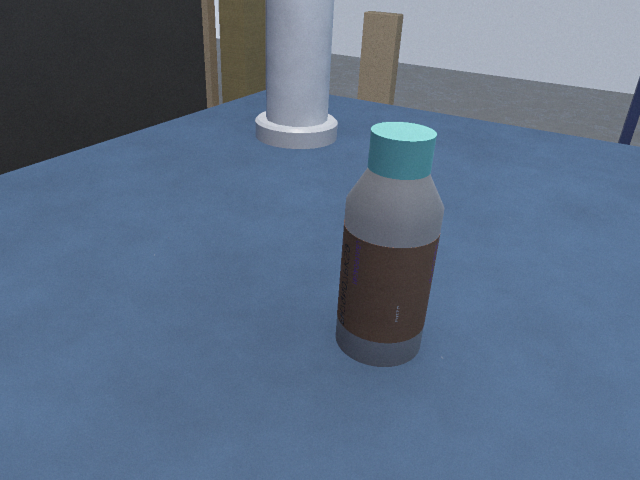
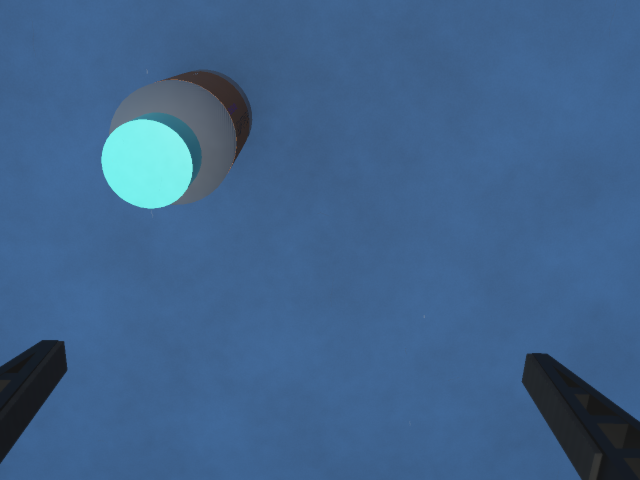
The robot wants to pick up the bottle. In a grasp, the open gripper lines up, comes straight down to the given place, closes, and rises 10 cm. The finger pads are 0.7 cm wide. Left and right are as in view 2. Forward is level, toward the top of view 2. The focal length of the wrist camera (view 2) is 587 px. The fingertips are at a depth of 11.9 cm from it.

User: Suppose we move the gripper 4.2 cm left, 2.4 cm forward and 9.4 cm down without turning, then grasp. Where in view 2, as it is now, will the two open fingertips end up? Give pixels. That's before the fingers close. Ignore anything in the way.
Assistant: [39, 150] and [313, 160]

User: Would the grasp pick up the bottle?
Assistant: Yes
